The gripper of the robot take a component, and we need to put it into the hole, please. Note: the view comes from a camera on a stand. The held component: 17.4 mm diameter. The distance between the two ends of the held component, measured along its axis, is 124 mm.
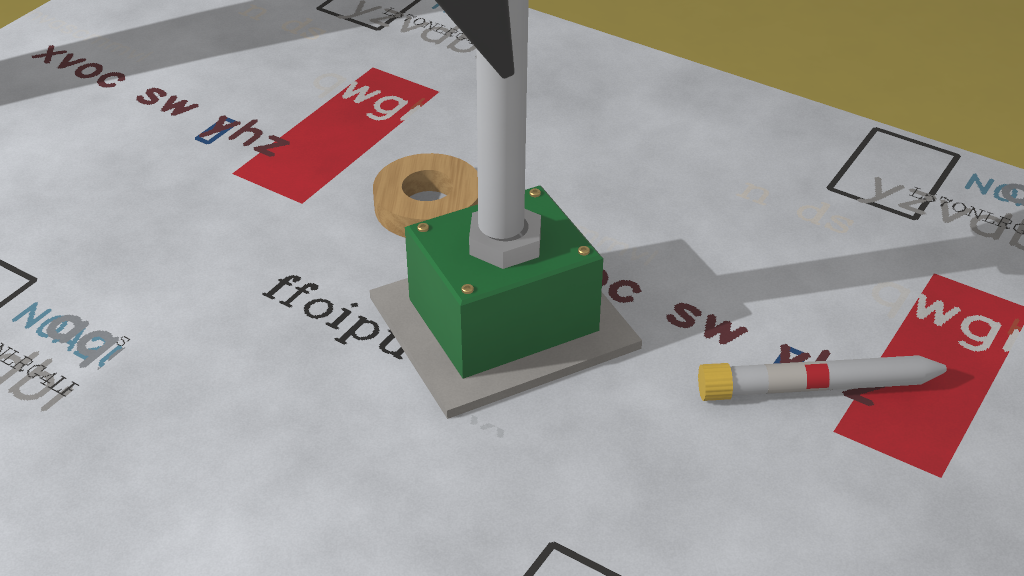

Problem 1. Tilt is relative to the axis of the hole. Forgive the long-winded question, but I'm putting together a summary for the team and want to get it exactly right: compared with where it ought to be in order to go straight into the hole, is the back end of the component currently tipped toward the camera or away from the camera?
Toward
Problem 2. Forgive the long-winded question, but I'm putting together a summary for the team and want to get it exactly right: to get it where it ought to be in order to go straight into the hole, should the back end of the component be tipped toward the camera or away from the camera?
Away
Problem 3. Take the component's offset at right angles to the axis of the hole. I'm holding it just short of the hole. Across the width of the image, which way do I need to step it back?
To the right.
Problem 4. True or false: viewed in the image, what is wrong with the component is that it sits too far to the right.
False
